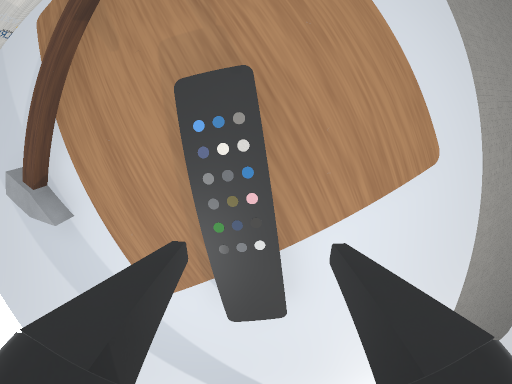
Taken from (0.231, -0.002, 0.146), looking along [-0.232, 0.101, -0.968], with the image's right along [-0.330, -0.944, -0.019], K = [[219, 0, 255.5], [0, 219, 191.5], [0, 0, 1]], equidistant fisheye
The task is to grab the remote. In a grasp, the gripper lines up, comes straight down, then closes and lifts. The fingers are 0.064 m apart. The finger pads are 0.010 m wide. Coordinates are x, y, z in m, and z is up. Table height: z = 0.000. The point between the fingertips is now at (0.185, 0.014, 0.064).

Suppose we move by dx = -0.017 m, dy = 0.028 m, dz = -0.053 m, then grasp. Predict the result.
A finger hits the remote on the way in.

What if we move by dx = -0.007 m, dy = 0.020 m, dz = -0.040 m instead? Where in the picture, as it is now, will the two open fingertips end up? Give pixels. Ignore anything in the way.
(183, 236) and (283, 239)

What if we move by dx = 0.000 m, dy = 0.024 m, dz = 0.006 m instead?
(142, 267) and (281, 277)
